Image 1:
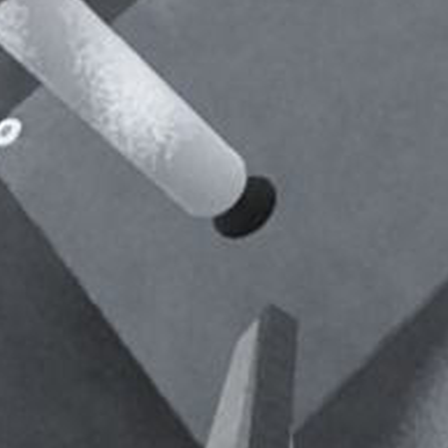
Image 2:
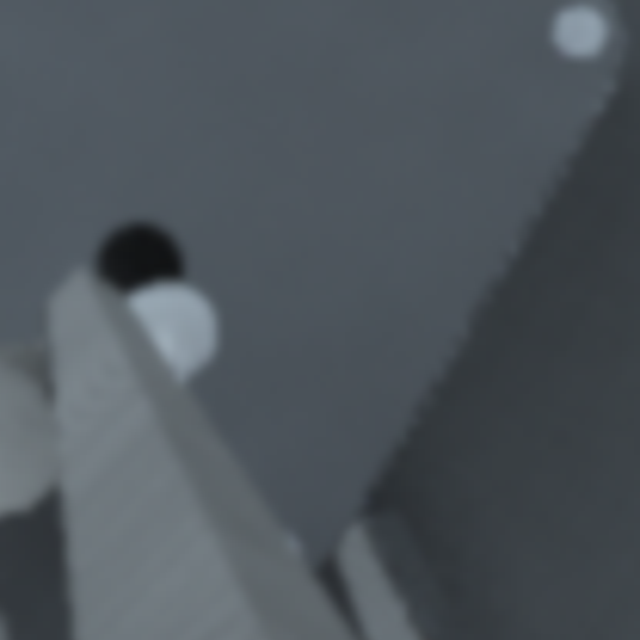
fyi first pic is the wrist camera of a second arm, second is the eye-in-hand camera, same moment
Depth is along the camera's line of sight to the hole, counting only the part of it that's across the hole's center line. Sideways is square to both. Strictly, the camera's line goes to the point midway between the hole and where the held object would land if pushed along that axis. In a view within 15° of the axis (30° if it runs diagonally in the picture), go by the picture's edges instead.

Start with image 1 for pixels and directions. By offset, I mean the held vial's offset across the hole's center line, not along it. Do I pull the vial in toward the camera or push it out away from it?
Push it out away from the camera, 9.1 mm.

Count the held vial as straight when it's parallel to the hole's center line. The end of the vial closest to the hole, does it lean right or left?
It leans right.
